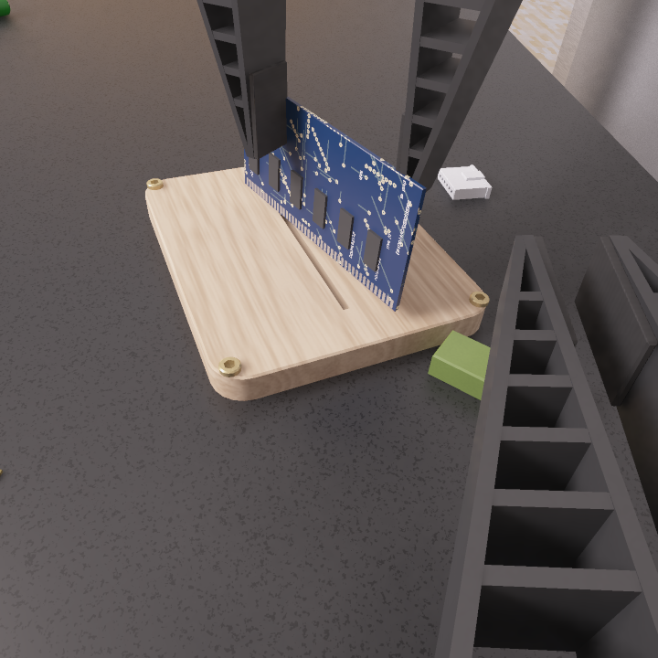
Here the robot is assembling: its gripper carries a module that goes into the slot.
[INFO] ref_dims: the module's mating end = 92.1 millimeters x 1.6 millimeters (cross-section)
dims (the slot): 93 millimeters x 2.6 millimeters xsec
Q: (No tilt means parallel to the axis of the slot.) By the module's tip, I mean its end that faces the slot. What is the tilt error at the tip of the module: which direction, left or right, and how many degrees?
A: Left, 2°

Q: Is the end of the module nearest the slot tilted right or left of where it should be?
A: left

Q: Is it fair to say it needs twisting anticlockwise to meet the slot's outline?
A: No

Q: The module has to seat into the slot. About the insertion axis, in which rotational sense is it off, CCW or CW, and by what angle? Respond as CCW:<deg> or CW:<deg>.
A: CCW:15

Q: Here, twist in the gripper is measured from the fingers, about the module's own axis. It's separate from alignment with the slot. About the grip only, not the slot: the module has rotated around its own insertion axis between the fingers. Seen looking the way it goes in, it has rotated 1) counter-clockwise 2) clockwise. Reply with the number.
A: 2

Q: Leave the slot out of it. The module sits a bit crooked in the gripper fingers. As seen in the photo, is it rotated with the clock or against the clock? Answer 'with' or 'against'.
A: with

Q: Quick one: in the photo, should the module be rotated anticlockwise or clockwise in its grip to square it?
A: It should be rotated anticlockwise in its grip.

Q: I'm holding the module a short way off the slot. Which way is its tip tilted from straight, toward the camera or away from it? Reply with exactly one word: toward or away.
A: away

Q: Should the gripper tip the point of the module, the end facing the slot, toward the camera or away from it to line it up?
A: Toward the camera

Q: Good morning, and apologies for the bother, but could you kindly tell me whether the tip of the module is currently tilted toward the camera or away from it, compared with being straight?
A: Away

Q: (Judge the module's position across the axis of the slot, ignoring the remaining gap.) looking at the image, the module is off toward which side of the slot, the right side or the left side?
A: the right side

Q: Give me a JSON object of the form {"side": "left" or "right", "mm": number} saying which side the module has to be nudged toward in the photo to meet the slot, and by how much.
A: {"side": "left", "mm": 6}

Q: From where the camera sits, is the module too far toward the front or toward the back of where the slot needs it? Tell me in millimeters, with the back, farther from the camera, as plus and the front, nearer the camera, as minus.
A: -11 mm

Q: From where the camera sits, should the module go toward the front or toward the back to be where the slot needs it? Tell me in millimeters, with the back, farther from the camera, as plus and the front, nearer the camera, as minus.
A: +11 mm

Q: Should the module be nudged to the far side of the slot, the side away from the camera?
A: Yes
